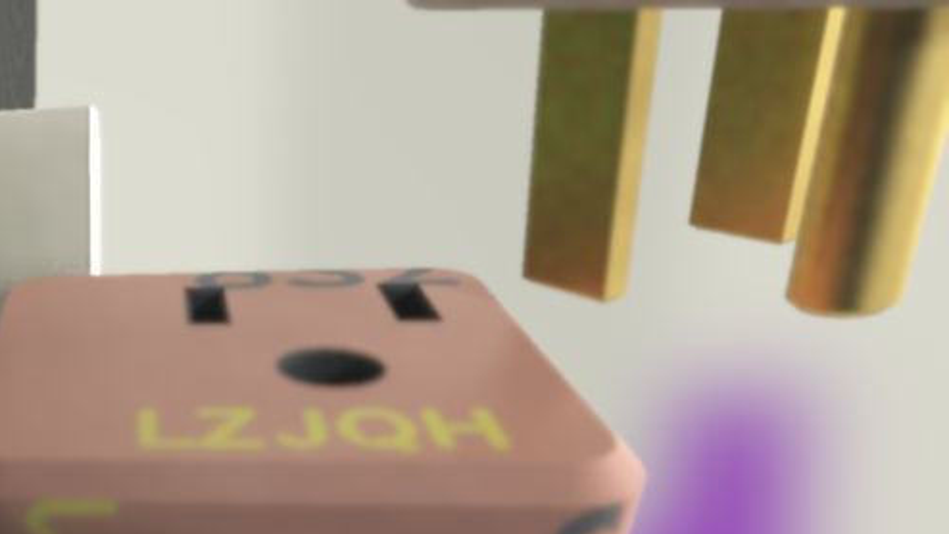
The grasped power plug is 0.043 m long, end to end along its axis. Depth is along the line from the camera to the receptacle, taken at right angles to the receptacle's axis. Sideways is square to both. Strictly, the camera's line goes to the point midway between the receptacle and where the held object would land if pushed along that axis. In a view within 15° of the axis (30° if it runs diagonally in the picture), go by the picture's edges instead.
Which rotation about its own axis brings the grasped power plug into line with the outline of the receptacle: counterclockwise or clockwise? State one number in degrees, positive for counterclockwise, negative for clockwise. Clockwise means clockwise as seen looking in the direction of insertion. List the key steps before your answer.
Across its tip, its midline runs from (616, 253) to (886, 316)
Matched to the receptacle, that would run from (674, 240) to (812, 332)
So it's rolled about 26° counterclockwise
Answer: -26

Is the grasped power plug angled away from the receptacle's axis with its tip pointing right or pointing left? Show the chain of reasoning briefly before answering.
Tip at (735, 281)
10 mm back along its center line: (770, 94)
If it were straight, that would be at (797, 91)
The difference has a component of 28.1 px left
At about 23.4 px/mm, that's 28.1 / 23.4 = 1.2 mm
Its tail end leans asin(1.2 / 10) = 7° that way, so its tip points right
Answer: Right

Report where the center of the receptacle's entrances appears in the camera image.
(316, 330)

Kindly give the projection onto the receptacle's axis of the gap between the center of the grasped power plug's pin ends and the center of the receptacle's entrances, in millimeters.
2.4 mm

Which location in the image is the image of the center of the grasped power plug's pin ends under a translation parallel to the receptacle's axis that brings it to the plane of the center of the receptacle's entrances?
(722, 322)
